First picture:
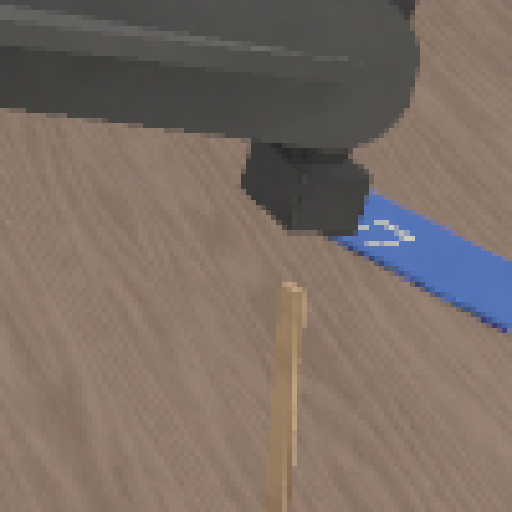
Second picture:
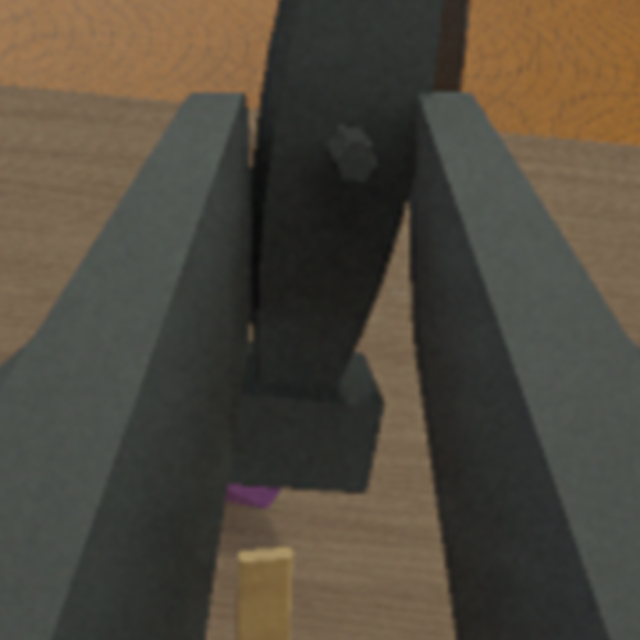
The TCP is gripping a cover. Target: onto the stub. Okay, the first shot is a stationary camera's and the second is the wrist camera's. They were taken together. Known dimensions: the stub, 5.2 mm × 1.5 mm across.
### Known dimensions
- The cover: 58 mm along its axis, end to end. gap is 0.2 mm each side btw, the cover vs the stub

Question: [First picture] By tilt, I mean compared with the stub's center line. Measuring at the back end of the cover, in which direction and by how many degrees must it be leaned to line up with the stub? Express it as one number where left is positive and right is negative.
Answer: +10°
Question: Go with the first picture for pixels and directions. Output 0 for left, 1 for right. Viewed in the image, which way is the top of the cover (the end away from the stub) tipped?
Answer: 1
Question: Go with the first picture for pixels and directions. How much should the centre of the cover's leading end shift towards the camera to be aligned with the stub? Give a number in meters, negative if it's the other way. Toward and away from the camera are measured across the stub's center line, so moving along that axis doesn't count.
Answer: -0.0009
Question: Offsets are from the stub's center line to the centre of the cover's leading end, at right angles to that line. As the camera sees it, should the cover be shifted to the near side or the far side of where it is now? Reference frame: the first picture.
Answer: the far side
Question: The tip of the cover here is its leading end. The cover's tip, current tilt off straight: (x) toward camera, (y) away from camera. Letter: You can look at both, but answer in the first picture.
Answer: y
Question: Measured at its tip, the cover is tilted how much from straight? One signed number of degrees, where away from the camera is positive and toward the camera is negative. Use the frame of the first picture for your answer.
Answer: +3°
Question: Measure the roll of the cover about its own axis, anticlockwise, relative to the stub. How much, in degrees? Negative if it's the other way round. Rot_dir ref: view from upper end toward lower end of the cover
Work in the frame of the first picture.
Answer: -2
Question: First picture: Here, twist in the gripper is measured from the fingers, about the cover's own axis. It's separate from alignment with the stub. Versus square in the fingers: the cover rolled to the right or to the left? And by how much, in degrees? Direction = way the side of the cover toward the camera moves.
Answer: 9° right
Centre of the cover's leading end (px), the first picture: x=297, y=210
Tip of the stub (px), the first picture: x=293, y=287
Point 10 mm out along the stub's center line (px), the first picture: x=298, y=218
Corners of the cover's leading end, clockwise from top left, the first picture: x=236, y=185, x=306, y=188, x=358, y=236, x=287, y=234
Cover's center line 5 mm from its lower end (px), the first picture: x=306, y=178
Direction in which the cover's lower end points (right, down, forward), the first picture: [-0.18, 0.92, 0.35]
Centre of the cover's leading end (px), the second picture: x=277, y=459
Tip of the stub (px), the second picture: x=265, y=554
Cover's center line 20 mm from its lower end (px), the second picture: x=314, y=253
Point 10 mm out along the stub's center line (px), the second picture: x=268, y=467
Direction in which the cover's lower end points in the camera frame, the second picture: [-0.17, 0.94, 0.30]
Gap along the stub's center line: 0.0114 m
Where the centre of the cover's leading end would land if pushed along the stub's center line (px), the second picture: x=273, y=559
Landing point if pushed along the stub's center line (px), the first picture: x=291, y=289
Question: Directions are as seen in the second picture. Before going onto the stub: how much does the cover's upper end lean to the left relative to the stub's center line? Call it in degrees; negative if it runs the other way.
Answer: -7
